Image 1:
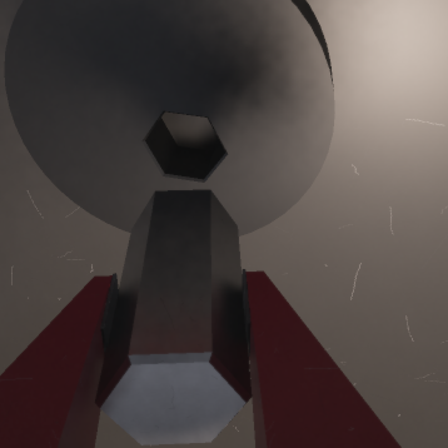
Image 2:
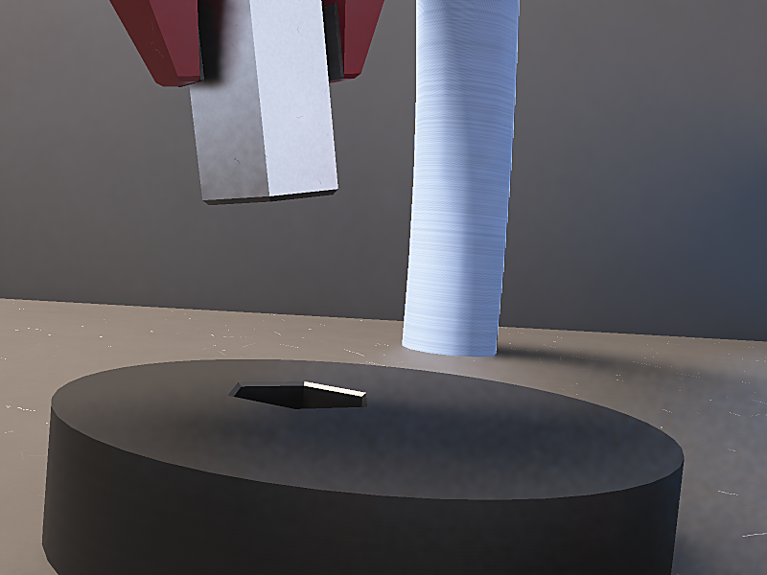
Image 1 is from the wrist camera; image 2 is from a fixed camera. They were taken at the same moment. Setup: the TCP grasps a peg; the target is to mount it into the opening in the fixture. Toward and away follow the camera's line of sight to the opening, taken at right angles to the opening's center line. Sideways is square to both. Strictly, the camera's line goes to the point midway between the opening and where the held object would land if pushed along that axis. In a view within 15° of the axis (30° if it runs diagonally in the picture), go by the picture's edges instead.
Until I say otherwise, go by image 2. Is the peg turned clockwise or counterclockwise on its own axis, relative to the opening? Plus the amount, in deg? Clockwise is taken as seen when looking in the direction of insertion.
4° counterclockwise
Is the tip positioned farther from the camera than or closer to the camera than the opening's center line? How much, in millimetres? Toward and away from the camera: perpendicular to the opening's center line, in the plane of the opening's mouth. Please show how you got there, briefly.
Image 2: tip at (272, 198), opening at (300, 394)
Image 1: tip at (185, 225), opening at (184, 147)
Let g be the gap along the axis, d the offset away from image 2's camera, and s the offset to the right in image 2
s ≈ -10.1 mm
In image 2 it looks 43.5 mm out along the axis: 0.98 g + 0.18 d = 43.5
In image 1 it looks 22.1 mm out along the axis: 0.57 g + 0.82 d - 0.09 s = 22.1
Solving: g = 45.4 mm, d = -5.7 mm
Answer: 5.7 mm closer
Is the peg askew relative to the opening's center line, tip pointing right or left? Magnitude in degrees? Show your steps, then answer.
Tip at (272, 198)
30 mm back along its center line: (258, 62)
If it were straight, that would be at (283, 64)
The difference has a component of 24.5 px left
At about 4.54 px/mm, that's 24.5 / 4.54 = 5.4 mm
Its back end leans asin(5.4 / 30) = 10° that way, so its tip points right
Answer: 10° right
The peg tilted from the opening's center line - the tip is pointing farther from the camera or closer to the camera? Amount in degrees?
5° farther
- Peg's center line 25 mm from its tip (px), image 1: (180, 288)
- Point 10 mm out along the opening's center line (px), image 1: (178, 161)
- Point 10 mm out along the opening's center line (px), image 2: (303, 352)
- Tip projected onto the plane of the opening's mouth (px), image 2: (256, 395)
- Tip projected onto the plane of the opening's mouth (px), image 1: (212, 150)
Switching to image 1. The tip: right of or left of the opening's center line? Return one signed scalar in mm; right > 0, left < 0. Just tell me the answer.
10.9
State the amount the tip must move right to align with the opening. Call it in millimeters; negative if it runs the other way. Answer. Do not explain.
-10.9
